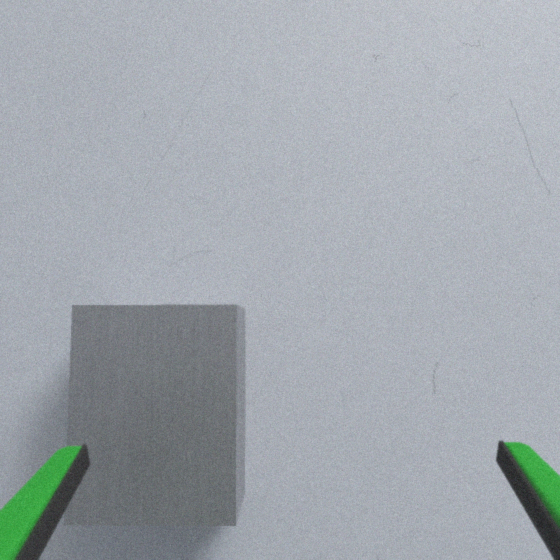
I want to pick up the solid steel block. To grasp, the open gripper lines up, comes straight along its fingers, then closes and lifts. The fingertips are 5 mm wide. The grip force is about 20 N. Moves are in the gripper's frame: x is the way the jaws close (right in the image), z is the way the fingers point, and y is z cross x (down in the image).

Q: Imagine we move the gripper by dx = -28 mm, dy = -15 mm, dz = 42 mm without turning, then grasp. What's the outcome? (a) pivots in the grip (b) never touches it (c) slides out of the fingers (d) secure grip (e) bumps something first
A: d
